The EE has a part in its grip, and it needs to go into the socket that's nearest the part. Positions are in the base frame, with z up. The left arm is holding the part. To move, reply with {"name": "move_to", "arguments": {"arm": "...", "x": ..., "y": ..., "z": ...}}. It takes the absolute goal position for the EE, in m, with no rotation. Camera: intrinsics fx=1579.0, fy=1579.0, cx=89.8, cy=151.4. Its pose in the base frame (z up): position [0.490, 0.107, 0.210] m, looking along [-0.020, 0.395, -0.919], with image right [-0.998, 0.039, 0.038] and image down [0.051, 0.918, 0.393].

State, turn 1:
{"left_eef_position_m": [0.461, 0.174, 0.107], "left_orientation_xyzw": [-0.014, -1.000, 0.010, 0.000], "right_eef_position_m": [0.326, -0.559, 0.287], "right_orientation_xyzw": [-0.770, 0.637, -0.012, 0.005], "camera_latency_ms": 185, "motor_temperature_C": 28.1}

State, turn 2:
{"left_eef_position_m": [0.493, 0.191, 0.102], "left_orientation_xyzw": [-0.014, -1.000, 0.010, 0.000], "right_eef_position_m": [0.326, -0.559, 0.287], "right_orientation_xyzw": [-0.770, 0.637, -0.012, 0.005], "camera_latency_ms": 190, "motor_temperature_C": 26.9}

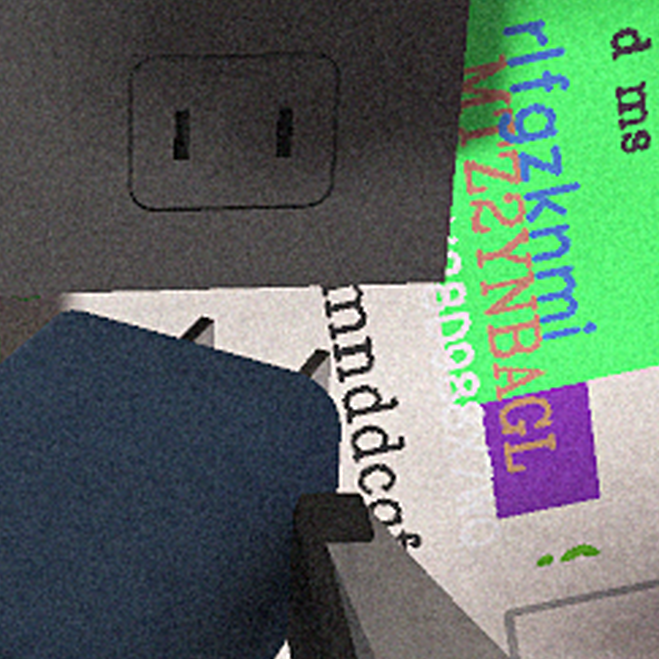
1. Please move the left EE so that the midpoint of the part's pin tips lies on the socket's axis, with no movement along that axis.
{"name": "move_to", "arguments": {"arm": "left", "x": 0.491, "y": 0.184, "z": 0.102}}
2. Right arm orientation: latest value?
[-0.770, 0.637, -0.012, 0.005]
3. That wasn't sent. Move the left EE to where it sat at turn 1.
{"name": "move_to", "arguments": {"arm": "left", "x": 0.461, "y": 0.174, "z": 0.107}}
